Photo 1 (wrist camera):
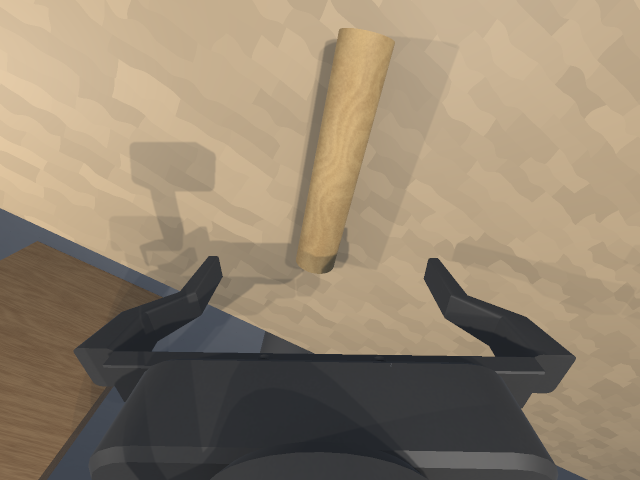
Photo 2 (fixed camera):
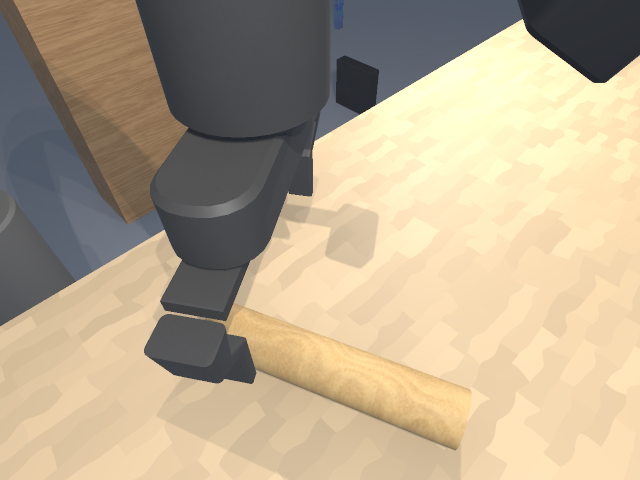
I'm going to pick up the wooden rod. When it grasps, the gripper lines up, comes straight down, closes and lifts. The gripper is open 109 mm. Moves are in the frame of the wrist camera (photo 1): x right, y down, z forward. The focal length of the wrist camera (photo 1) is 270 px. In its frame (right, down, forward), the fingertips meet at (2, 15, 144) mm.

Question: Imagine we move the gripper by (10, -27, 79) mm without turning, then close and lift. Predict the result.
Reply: It's held firmly, and lifts cleanly.

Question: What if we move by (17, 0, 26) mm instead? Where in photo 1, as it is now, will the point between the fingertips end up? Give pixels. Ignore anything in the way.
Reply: (348, 263)
